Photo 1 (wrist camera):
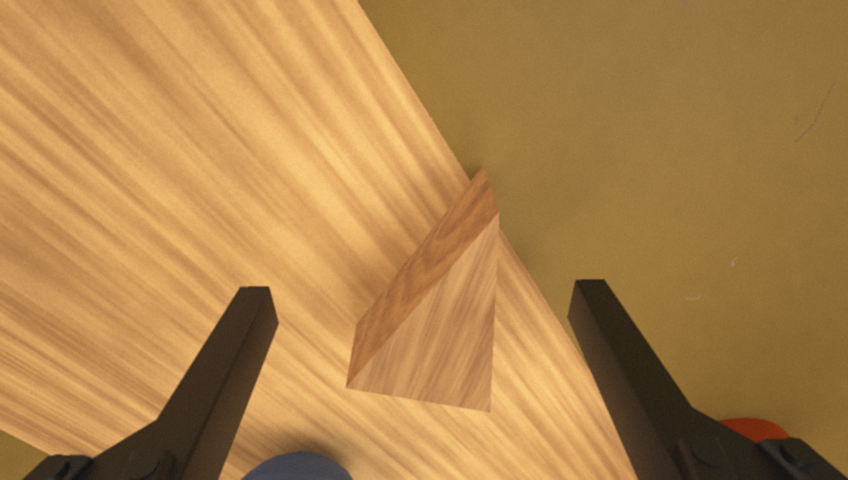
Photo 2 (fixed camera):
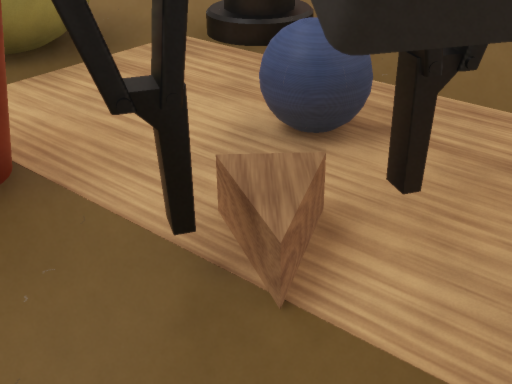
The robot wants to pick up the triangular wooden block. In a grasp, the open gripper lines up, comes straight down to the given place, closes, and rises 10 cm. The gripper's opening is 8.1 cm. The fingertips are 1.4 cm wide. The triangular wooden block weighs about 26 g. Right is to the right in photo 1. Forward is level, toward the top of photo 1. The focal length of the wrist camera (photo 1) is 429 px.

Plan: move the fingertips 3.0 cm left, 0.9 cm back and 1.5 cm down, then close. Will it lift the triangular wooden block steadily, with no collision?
No.

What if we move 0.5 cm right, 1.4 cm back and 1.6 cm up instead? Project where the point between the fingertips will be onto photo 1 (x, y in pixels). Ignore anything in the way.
(441, 386)

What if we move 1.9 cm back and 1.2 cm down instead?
(422, 325)

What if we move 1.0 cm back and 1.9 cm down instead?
(422, 289)

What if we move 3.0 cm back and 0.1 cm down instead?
(423, 373)

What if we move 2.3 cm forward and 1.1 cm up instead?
(423, 257)
